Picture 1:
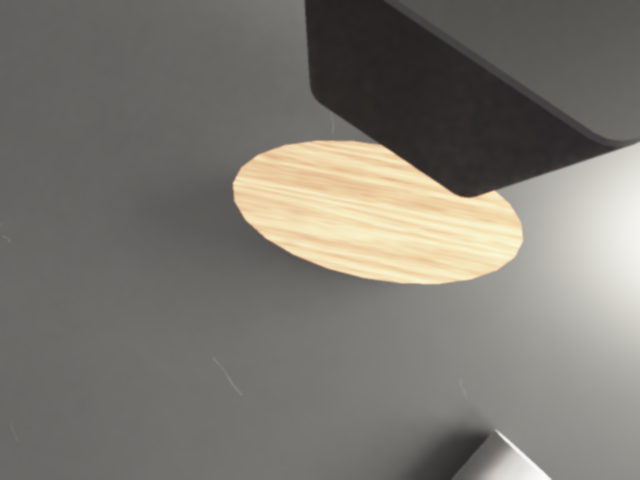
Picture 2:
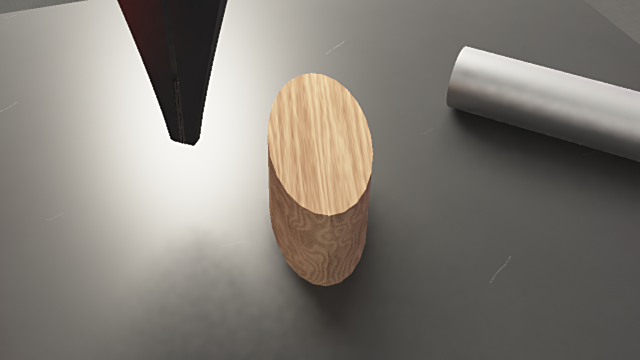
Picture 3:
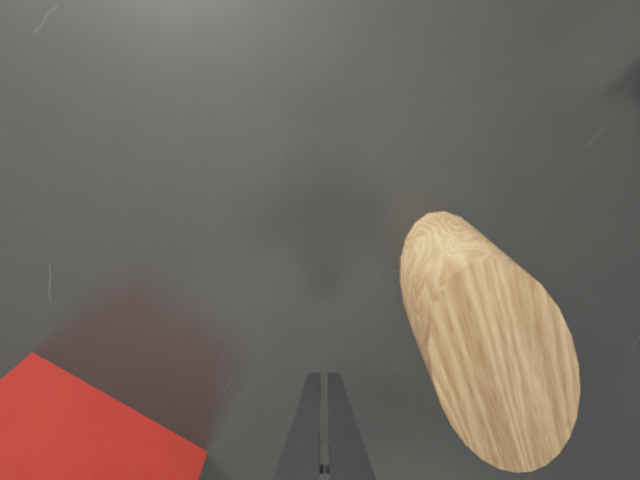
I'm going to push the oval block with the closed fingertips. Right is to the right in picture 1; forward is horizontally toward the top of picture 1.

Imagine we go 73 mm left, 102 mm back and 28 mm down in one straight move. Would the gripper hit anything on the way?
Yes.
